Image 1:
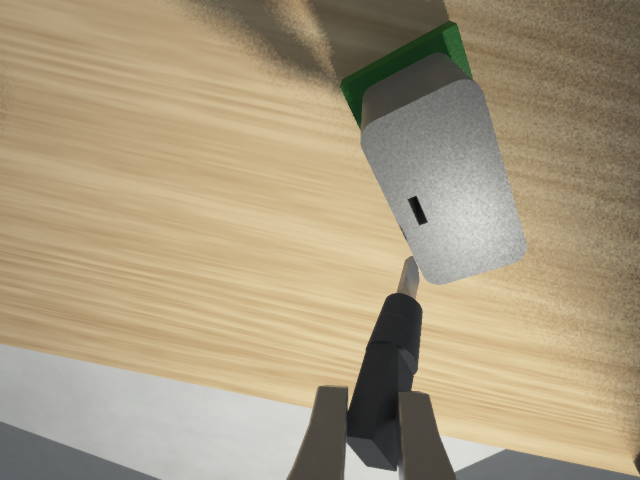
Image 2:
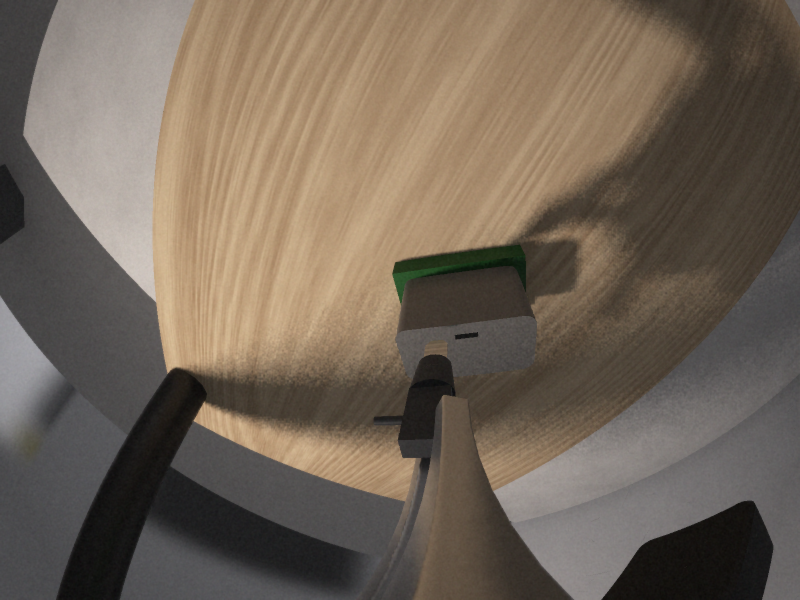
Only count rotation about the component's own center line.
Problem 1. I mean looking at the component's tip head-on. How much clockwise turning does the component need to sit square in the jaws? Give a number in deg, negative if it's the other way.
-26

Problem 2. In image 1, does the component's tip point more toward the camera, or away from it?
Away

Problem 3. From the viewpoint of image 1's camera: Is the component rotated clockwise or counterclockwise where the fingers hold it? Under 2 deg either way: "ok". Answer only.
Counterclockwise
